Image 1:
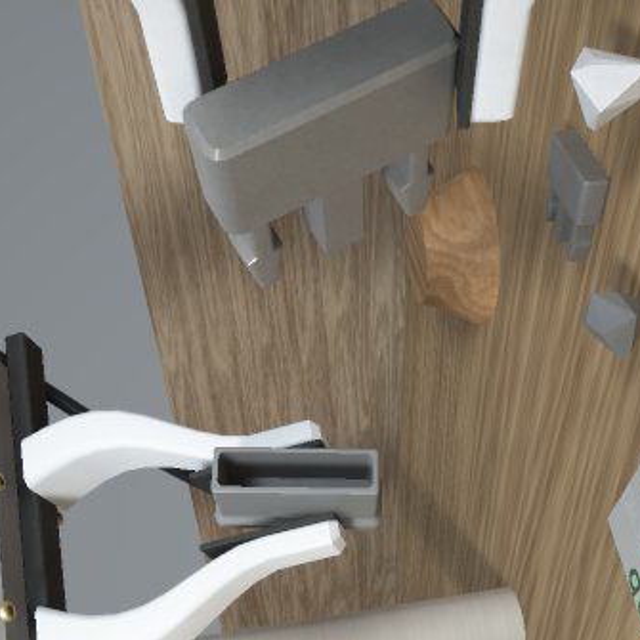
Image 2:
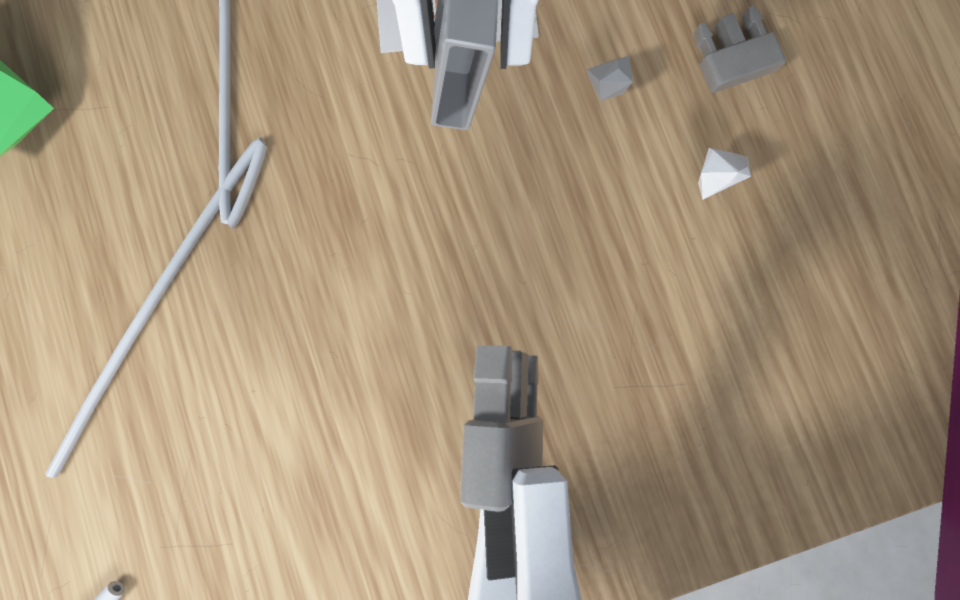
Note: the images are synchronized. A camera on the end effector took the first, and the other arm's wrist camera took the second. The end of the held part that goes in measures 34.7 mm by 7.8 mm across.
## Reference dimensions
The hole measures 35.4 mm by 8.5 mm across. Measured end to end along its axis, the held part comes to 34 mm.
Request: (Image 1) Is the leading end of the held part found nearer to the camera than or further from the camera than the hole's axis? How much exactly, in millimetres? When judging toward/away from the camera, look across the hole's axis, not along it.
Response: Further, 18 mm
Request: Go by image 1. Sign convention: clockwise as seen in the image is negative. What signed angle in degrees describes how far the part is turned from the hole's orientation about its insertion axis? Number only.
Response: 29
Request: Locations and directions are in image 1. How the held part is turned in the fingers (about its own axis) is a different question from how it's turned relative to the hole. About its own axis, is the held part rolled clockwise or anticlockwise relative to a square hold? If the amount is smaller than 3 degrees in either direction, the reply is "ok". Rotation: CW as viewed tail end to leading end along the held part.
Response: Anticlockwise
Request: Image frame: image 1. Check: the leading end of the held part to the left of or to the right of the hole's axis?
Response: Right
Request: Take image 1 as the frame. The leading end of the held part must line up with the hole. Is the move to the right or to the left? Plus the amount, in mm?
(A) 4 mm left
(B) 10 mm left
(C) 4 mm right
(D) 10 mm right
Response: B
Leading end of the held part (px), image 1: [334, 230]
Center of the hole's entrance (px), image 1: [295, 469]
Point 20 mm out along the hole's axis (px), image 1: [291, 434]
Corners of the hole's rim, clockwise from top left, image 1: [218, 451], [373, 453], [373, 488], [216, 486]
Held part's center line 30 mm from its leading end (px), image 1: [324, 96]
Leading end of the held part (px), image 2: [510, 351]
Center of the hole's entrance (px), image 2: [458, 92]
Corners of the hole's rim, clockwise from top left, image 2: [450, 44], [489, 51], [465, 128], [435, 124]
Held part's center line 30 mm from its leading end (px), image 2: [506, 474]
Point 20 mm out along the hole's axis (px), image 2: [453, 169]
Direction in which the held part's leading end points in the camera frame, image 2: [0.04, -0.98, 0.18]
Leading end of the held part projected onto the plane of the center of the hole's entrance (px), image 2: [521, 120]
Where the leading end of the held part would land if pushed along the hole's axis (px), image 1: [335, 395]
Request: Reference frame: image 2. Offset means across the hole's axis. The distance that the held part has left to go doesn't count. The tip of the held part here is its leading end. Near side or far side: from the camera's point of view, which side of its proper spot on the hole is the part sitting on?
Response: Far side
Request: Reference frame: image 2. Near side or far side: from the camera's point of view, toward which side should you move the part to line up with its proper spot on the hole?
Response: Near side
